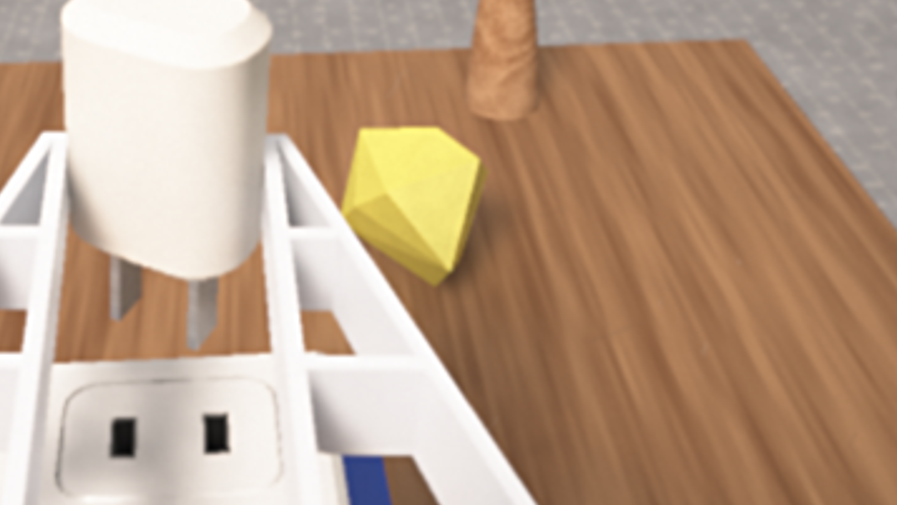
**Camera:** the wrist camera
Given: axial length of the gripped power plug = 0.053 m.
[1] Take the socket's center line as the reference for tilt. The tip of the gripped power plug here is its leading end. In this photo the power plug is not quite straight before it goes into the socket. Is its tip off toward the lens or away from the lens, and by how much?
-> Away from the lens, 5.3°

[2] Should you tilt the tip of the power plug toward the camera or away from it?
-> toward

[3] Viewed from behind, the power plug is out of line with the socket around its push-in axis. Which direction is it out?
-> Clockwise

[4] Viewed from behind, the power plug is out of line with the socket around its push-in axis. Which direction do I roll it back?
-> Counterclockwise

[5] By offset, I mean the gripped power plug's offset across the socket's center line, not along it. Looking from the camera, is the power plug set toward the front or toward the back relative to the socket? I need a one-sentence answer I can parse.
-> It is set toward the back.

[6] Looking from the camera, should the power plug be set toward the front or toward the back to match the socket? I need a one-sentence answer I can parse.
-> It should be set toward the front.

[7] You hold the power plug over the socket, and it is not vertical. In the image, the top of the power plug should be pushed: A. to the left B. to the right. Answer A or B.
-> A

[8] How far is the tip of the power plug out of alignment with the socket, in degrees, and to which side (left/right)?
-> 3.5 degrees, left

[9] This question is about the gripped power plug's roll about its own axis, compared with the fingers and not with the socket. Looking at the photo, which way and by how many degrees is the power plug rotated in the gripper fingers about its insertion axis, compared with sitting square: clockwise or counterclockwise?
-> clockwise, 29.3°
